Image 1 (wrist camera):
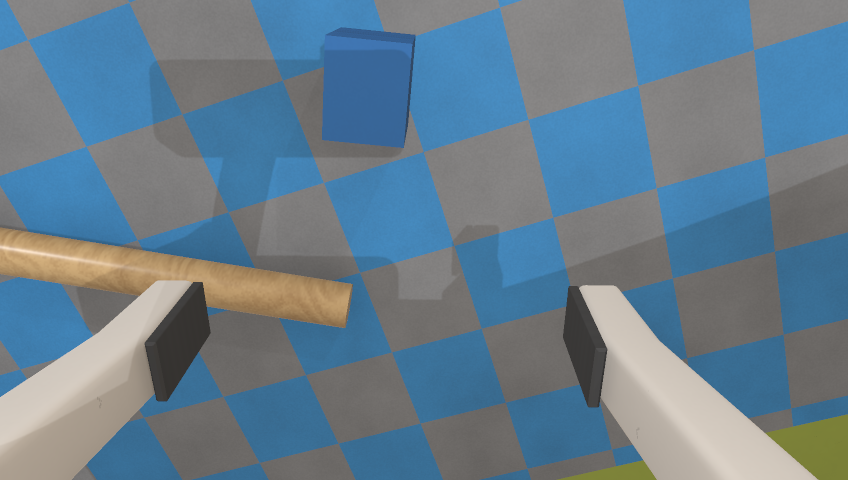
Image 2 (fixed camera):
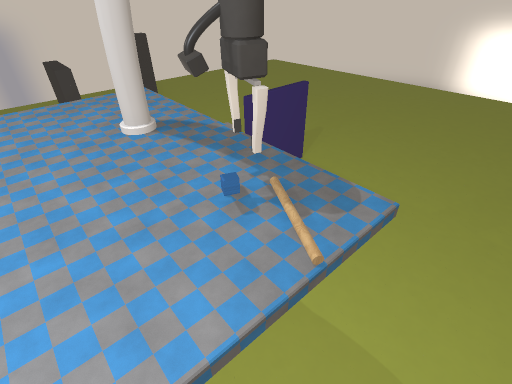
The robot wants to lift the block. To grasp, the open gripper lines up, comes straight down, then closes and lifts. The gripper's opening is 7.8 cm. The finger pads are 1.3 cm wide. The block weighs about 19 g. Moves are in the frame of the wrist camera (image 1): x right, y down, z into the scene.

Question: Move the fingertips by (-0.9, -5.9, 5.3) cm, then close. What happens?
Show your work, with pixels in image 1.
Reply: Open fingertips: (241, 95) and (495, 97)
Their height above the table: 1.6 cm
Way in: clear.
The fingers overlap it by 1.5 cm from their tips.
Width at the pads: 2.4 cm
Once gripped, the pads press on it head-on.
Weight: about 19 g
Center of mass: (371, 84), 0.3 cm horizontally from the middle of where it's gripped
The pads can hold that.
Answer: It's held firmly, and lifts cleanly.

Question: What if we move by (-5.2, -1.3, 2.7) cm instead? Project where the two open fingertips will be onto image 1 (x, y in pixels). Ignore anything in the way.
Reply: (46, 247) and (341, 250)
